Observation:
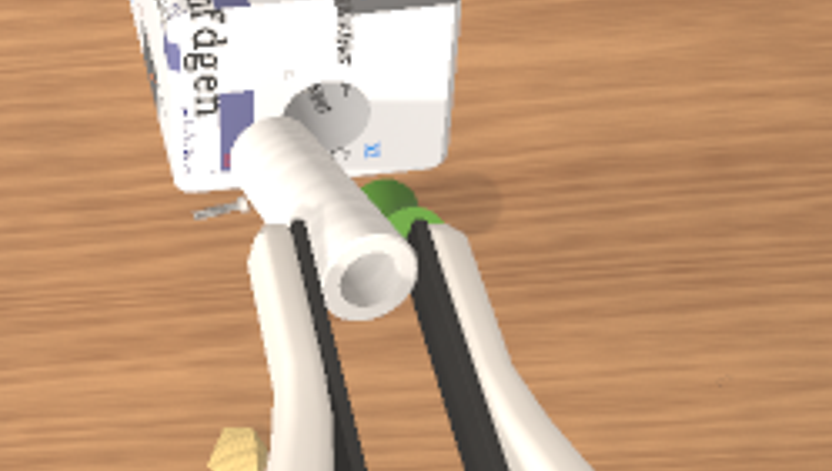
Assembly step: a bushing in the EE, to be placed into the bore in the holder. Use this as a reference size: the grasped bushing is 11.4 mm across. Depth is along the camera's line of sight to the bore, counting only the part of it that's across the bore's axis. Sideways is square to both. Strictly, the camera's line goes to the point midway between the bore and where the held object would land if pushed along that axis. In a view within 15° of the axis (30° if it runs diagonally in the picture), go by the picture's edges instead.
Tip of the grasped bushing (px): (271, 155)
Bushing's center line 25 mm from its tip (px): (358, 264)
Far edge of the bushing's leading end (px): (285, 187)
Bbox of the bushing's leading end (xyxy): [229, 116, 313, 193]
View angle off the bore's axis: 39 deg
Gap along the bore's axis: 5.7 mm
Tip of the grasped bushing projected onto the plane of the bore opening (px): (262, 129)
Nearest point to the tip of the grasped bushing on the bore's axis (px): (337, 143)
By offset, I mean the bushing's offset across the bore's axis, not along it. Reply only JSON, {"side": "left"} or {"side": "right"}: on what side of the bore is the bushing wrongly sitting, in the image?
{"side": "left"}
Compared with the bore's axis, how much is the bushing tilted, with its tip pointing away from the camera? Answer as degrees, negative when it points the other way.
3
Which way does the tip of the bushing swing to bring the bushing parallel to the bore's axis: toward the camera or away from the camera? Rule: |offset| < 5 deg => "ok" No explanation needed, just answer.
ok
